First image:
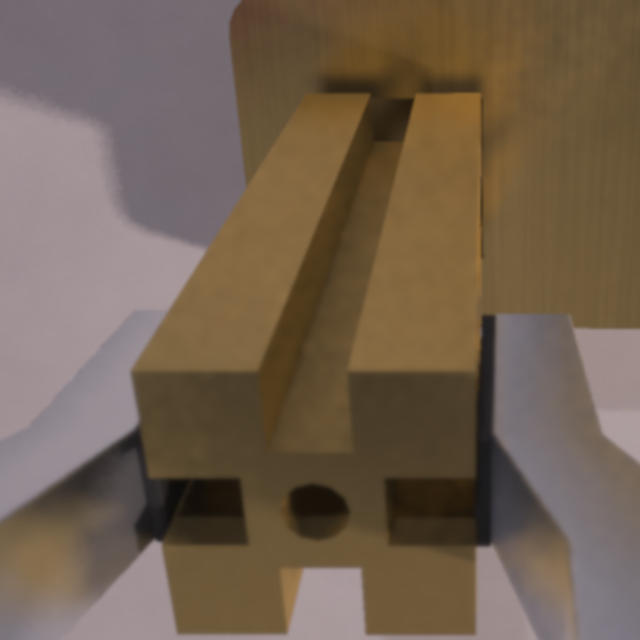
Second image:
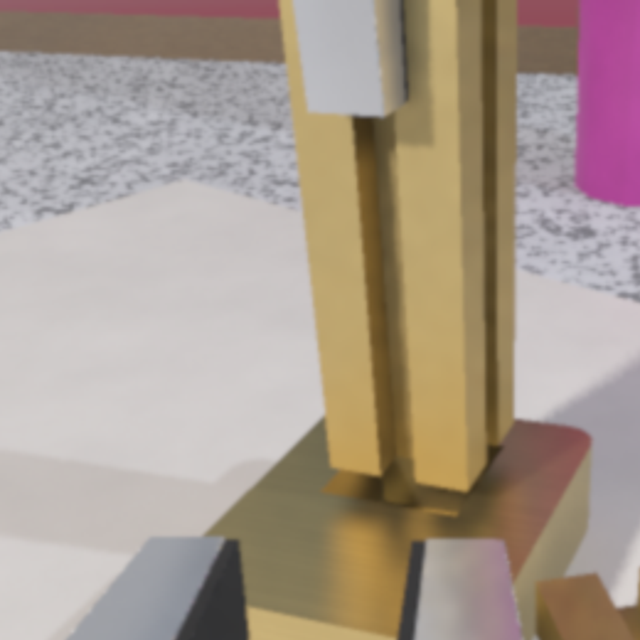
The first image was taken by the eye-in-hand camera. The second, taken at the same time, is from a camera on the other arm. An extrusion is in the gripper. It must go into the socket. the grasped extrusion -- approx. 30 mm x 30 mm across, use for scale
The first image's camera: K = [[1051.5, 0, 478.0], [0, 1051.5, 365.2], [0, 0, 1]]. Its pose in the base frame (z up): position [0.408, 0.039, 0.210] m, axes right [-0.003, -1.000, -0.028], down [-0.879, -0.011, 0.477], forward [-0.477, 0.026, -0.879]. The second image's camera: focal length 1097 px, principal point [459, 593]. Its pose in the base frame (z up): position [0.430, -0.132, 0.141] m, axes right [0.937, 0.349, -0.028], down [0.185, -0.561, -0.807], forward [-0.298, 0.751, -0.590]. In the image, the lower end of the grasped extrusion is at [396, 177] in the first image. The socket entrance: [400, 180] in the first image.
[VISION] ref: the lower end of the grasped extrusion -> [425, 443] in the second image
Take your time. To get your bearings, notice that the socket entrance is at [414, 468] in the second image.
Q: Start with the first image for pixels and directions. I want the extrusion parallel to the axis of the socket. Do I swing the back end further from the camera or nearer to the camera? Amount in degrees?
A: Further, 1°
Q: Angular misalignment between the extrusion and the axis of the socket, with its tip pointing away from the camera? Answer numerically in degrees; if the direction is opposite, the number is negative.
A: +1
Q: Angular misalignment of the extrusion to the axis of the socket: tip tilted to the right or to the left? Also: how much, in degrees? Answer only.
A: Left, 1°
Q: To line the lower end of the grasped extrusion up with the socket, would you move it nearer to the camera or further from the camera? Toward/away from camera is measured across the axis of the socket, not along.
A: Further
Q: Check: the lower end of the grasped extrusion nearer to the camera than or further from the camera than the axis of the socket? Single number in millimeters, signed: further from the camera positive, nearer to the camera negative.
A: -2.6
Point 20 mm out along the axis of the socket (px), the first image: [389, 218]
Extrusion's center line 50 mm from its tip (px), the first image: [369, 290]
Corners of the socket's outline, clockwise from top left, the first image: [312, 97], [483, 98], [483, 258], [324, 256]
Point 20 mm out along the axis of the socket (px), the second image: [409, 383]
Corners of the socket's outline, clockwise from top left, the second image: [378, 427], [504, 446], [456, 515], [319, 492]
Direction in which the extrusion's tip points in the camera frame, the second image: [0.02, 0.79, 0.61]
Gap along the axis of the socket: 6.5 mm
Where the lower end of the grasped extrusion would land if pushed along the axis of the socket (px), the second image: [426, 470]
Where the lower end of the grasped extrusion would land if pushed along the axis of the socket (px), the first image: [400, 166]
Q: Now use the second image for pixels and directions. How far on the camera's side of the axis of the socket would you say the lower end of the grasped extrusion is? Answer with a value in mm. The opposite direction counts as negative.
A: +1.1
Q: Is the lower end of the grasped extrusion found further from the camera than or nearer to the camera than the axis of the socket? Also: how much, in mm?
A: Nearer, 1.1 mm
